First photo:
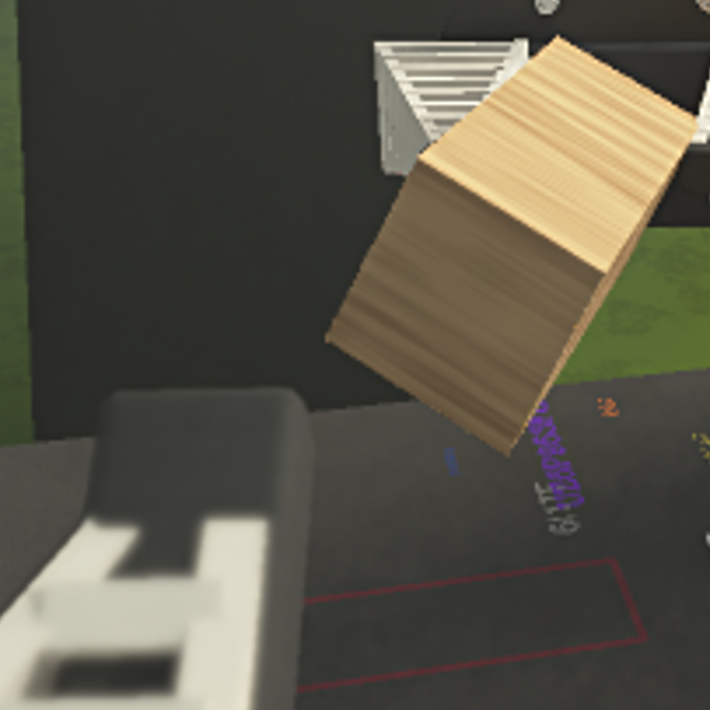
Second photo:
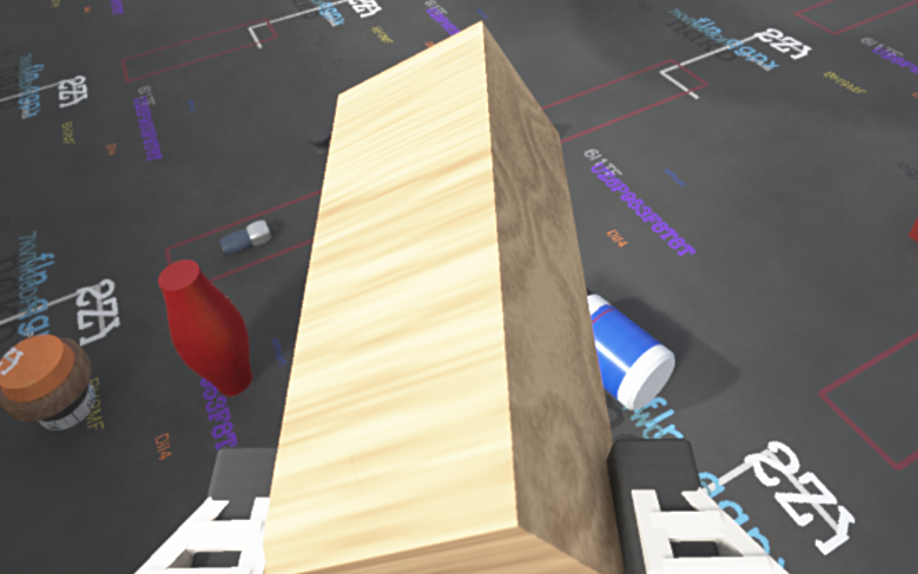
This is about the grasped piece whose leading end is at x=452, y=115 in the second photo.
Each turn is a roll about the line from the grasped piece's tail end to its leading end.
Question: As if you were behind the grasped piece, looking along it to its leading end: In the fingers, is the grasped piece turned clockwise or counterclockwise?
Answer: counterclockwise
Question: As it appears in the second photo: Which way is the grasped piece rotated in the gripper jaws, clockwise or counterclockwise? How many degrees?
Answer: 31.1° counterclockwise
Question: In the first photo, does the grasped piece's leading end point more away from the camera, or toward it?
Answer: toward
